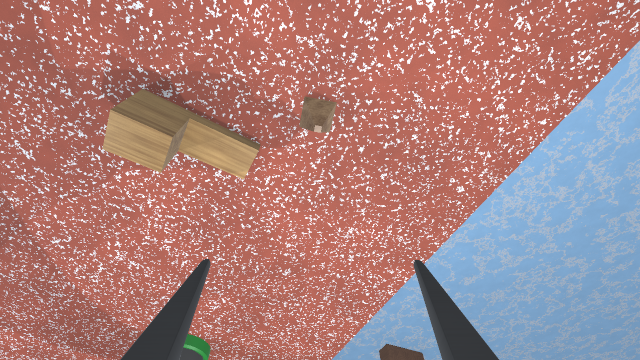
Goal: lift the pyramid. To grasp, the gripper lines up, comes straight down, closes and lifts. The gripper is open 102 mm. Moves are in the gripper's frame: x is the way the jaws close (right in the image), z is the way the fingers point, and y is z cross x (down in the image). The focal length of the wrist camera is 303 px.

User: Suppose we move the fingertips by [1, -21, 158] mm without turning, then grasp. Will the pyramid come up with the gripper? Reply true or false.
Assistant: false

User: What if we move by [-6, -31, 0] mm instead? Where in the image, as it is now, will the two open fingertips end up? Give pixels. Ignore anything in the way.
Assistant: [184, 213] and [414, 215]

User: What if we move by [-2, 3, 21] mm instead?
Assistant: [219, 235] and [399, 236]
